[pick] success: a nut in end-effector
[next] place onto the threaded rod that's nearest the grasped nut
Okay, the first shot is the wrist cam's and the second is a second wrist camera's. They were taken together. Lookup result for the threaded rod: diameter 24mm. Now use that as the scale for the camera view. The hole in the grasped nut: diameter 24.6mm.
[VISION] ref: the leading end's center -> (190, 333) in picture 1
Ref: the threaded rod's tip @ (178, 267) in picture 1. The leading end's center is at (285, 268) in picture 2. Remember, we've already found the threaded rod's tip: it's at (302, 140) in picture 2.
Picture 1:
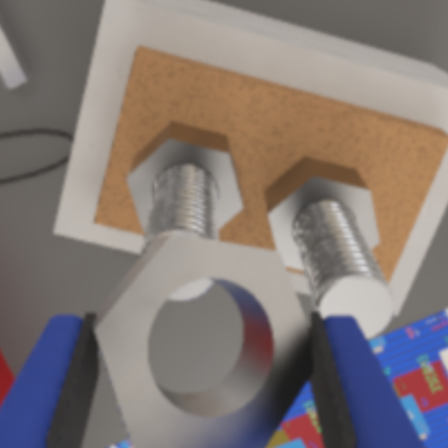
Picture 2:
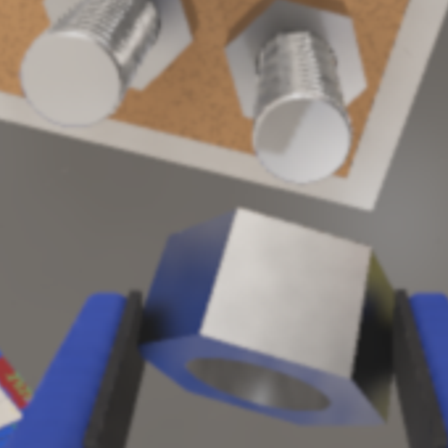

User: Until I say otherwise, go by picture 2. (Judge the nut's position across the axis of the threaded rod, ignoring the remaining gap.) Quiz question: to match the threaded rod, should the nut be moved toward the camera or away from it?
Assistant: Toward it
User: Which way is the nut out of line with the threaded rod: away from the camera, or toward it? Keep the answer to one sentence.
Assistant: It is out of line away from the camera.
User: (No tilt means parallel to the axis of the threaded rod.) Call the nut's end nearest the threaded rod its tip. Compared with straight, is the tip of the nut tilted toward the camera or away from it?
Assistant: The tip is tilted 31° toward the camera.
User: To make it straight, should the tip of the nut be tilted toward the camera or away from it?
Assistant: The tip should be tilted 31° away from the camera.
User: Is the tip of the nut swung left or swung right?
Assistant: It's swung right.
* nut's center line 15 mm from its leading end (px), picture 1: (205, 342)
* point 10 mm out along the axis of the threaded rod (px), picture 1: (176, 288)
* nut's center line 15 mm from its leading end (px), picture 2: (265, 352)
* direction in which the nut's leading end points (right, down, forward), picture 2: [0.23, -0.76, 0.61]
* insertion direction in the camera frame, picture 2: [-0.01, -0.33, 0.94]
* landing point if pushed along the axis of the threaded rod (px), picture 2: (283, 169)
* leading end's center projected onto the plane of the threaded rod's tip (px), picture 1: (194, 244)
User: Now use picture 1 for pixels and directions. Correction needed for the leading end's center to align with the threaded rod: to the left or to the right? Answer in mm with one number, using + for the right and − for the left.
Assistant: -4.0
